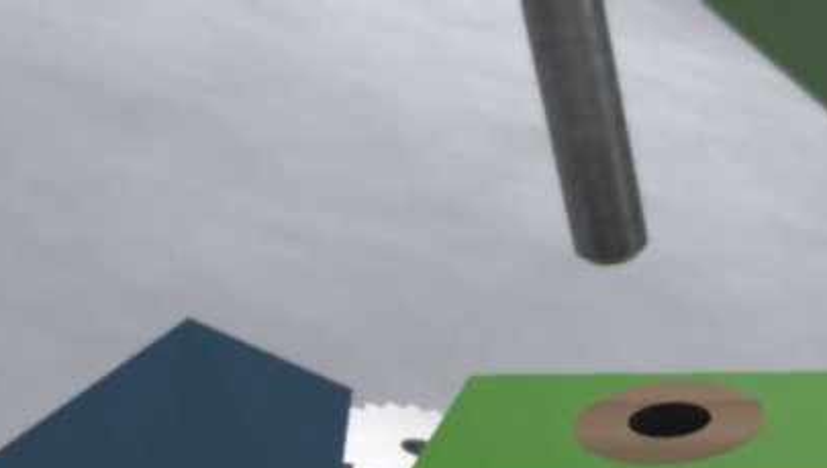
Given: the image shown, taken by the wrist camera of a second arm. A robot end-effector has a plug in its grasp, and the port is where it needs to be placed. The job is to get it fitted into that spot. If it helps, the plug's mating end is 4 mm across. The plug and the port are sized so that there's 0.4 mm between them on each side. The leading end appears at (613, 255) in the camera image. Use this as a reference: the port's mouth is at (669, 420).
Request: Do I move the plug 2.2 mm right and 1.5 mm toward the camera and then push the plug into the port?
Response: Not yet. Swing the plug's back end 5° right and 3° away from the camera, pivoting on its leading end. Then make that move, and push it straight in.
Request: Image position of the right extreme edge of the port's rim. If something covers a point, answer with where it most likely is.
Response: (711, 416)
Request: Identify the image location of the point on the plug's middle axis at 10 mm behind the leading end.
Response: (575, 68)
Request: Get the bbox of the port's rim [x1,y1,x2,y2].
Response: [627, 402, 711, 439]
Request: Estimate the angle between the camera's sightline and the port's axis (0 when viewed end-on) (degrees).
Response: 65°
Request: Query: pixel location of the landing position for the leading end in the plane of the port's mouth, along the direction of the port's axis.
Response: (630, 412)
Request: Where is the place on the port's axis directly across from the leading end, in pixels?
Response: (655, 261)
